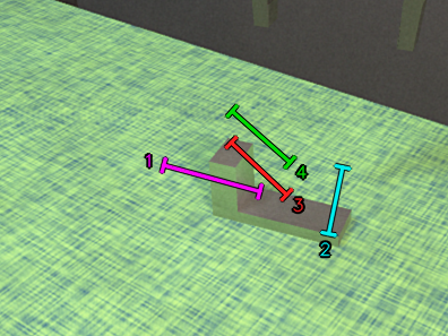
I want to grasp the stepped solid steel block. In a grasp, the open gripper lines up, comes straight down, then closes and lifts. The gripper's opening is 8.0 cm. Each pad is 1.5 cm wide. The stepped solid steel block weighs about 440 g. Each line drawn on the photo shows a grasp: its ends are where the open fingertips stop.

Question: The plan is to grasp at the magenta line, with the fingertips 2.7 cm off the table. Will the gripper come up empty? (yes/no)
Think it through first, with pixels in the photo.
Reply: Open fingertips: (163, 165) and (259, 191)
Way in: clear.
The fingers overlap it by 2.2 cm from their tips.
Width at the pads: 2.0 cm
Once gripped, the pads press on it head-on.
Weight: about 440 g
Center of mass: (259, 195), 2.2 cm horizontally from the middle of where it's gripped
The pads can hold that.
Answer: no
